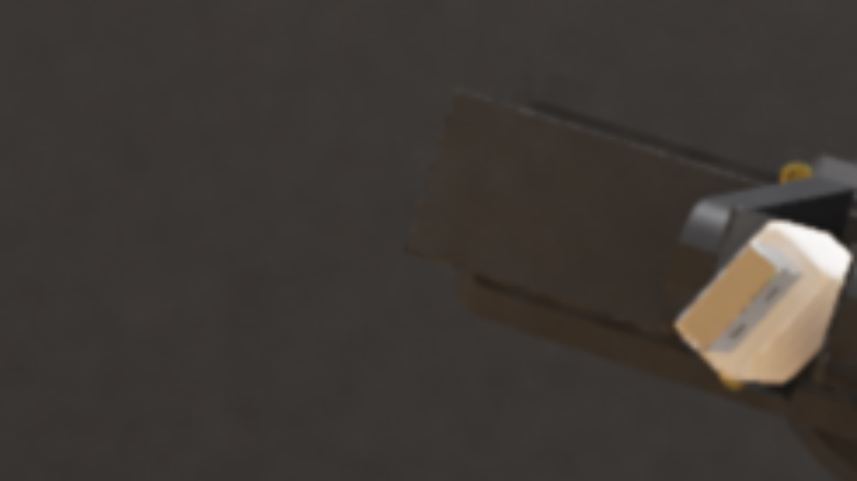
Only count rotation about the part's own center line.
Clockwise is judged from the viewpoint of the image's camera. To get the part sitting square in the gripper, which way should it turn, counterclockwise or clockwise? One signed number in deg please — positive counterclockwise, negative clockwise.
26
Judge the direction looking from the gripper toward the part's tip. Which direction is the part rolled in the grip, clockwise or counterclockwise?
Counterclockwise
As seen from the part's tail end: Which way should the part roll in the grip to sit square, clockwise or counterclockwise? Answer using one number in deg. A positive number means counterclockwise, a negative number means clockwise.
-26
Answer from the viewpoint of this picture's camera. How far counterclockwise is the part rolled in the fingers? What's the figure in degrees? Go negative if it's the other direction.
-26
